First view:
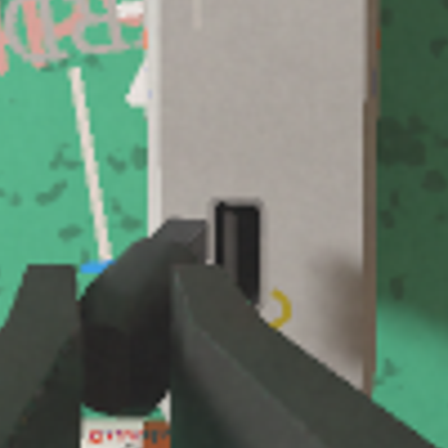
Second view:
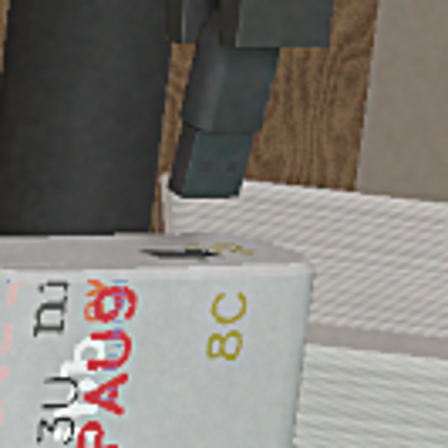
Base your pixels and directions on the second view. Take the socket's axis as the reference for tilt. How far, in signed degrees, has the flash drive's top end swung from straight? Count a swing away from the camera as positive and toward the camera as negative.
-9°

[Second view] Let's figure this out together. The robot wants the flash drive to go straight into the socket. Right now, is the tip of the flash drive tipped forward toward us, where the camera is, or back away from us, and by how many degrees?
Back away from us, 9 degrees.

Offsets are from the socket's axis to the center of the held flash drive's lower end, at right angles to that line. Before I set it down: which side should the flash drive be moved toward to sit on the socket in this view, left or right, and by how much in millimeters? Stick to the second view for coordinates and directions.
Left, 2.2 millimeters

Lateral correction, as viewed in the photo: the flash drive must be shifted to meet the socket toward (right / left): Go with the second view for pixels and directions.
Left

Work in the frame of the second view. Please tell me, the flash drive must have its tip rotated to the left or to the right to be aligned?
To the right.

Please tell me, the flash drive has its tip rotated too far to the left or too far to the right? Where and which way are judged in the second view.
Too far to the left.

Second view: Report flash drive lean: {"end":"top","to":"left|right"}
{"end":"top","to":"right"}

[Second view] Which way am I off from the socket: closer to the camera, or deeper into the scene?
Closer to the camera.

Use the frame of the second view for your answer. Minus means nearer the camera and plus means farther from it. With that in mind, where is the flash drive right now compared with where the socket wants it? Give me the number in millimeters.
-4.9 mm
